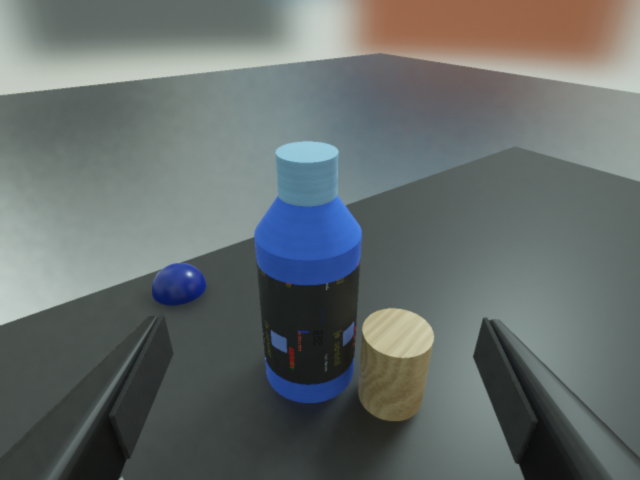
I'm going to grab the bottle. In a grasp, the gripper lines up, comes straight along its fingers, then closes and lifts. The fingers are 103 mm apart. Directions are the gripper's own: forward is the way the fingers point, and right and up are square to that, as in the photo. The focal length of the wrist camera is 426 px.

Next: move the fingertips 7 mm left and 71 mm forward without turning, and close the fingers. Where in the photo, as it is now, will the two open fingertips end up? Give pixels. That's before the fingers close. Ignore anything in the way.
(202, 229) and (417, 231)

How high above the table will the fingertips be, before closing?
99 mm

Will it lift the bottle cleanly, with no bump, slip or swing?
Yes

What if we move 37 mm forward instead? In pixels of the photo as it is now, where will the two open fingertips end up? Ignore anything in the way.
(198, 270) and (449, 272)

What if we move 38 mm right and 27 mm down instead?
(285, 390) and (567, 393)
